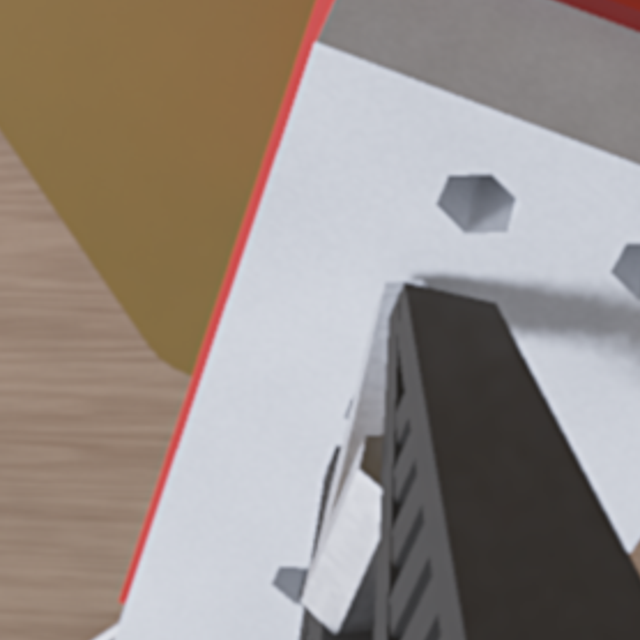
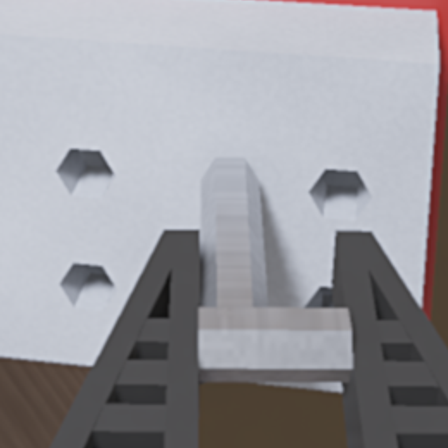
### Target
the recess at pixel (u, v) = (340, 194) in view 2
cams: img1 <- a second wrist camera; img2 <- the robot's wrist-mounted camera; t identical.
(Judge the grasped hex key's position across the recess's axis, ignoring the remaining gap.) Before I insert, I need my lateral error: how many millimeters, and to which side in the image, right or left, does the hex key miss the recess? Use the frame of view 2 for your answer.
13.5 mm, left

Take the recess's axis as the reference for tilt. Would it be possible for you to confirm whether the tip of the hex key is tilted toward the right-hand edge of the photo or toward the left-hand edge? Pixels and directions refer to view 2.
It is tilted toward the left-hand edge.
